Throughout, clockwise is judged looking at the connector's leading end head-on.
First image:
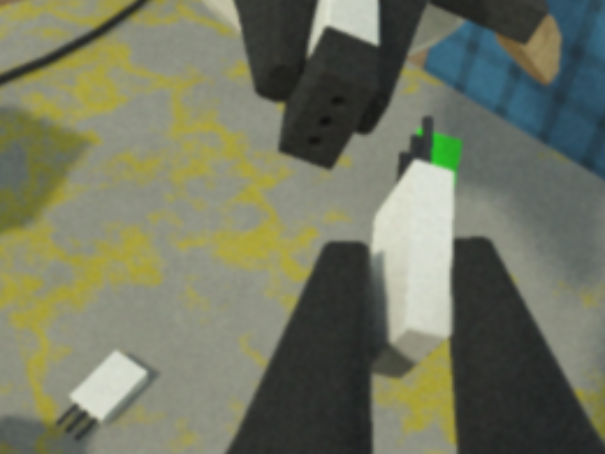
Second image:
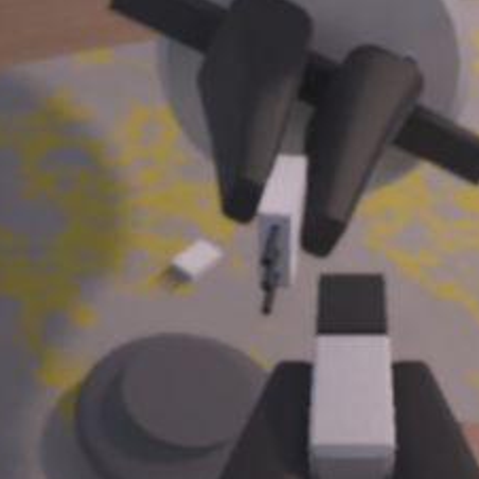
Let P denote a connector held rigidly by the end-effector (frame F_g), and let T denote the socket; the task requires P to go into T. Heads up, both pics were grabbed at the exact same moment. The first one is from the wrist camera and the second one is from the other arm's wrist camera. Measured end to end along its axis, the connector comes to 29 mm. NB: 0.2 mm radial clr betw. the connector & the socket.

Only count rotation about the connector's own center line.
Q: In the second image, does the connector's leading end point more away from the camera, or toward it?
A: Toward

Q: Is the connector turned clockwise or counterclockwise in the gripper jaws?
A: Counterclockwise
